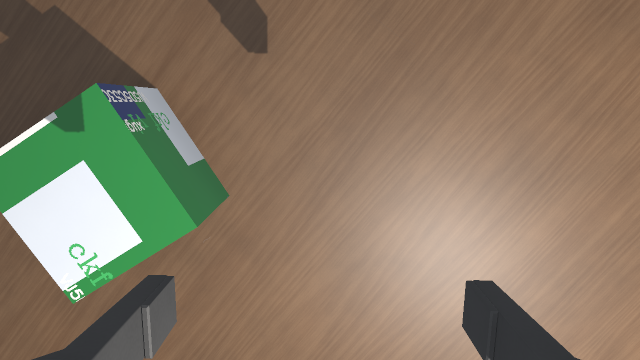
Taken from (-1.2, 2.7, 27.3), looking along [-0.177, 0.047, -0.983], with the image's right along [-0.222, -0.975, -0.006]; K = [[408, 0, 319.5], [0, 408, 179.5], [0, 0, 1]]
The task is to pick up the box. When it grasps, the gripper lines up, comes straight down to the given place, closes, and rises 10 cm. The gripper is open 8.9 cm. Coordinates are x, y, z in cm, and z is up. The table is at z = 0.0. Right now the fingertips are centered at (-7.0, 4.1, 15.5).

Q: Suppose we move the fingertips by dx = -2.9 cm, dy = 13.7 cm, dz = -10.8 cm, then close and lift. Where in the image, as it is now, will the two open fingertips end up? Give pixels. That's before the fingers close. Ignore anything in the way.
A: (33, 305) and (182, 308)

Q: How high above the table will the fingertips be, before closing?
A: 4.8 cm

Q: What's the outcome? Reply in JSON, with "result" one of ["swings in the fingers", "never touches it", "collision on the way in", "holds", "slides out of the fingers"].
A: {"result": "never touches it"}

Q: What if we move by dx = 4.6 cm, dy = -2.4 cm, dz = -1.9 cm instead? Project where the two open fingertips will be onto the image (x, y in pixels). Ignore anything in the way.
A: (227, 131) and (494, 135)

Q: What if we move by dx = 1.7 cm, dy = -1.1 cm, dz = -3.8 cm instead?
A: (225, 207) and (451, 210)

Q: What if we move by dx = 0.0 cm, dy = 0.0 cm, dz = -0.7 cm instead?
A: (183, 288) and (456, 293)

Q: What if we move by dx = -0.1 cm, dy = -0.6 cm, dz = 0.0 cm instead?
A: (194, 297) and (482, 302)

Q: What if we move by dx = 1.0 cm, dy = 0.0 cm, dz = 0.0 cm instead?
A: (166, 269) and (458, 273)
